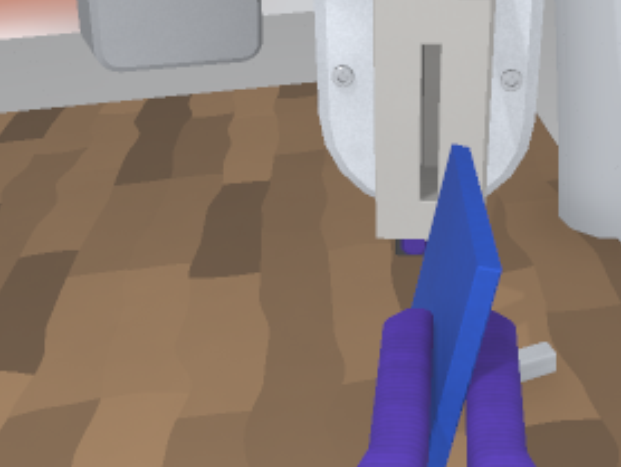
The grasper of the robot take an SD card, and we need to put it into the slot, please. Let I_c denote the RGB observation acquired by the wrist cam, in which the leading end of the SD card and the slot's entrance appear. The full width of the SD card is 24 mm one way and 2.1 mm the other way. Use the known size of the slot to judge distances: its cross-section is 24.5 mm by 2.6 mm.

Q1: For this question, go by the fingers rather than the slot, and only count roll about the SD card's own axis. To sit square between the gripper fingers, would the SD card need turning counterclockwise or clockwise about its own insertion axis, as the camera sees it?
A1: Counterclockwise

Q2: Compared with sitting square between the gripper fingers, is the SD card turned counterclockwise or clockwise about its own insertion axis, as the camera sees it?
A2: Clockwise

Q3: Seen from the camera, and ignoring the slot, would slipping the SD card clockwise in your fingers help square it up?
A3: No

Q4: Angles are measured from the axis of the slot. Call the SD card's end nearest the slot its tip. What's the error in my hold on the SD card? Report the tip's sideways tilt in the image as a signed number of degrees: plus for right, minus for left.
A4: -4°

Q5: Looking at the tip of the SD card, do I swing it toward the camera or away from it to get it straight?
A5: Toward

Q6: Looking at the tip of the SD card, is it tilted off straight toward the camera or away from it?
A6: Away

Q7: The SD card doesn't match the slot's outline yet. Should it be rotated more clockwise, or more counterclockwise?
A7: It should be rotated more counterclockwise.

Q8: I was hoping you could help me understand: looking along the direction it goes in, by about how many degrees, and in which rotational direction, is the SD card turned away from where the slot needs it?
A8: 12° clockwise

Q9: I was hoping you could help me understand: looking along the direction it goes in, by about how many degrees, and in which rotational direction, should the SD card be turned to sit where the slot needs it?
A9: 12° counterclockwise

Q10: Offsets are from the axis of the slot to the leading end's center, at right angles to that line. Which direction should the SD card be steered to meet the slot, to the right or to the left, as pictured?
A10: It should be steered to the left.

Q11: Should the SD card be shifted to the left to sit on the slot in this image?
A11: Yes

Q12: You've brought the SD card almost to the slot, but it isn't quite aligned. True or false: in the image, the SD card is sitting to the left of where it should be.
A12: False

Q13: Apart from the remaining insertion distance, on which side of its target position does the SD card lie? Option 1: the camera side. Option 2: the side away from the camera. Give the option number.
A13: 2

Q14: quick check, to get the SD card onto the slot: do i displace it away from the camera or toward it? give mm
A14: toward the camera, 2.9 mm
